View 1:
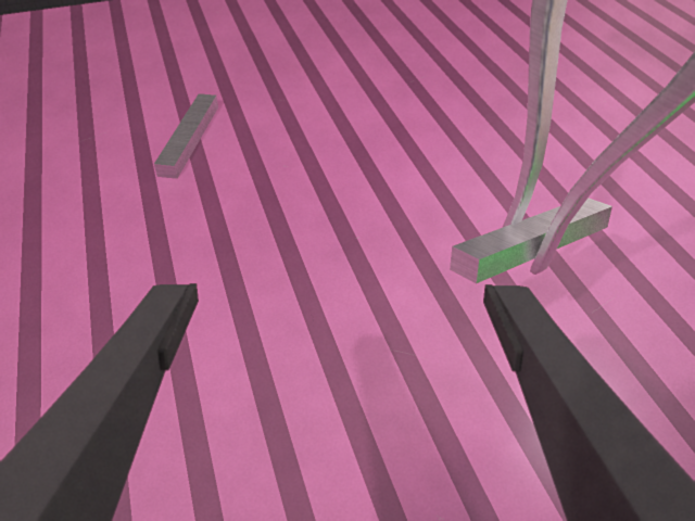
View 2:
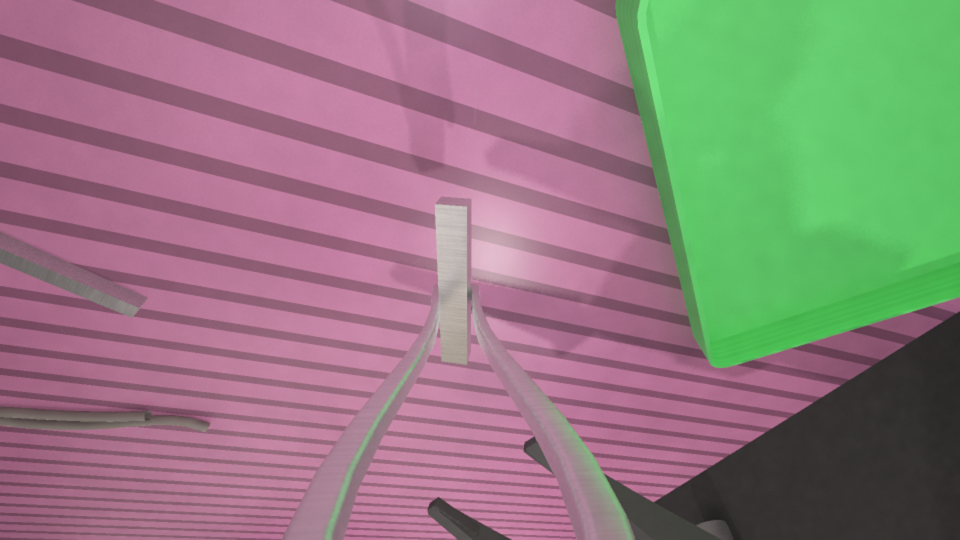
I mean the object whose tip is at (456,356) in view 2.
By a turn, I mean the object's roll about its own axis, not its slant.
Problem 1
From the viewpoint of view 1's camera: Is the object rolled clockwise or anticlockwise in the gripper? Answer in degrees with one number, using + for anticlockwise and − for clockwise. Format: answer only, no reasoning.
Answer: +14

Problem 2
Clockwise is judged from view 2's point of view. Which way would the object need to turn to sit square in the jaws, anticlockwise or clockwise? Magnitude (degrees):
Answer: 14 deg anticlockwise

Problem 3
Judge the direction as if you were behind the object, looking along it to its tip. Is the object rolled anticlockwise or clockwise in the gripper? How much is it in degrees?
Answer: 14 deg clockwise

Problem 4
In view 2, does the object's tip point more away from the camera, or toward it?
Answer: Away

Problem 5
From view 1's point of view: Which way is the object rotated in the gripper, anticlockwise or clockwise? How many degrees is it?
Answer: 14 deg anticlockwise
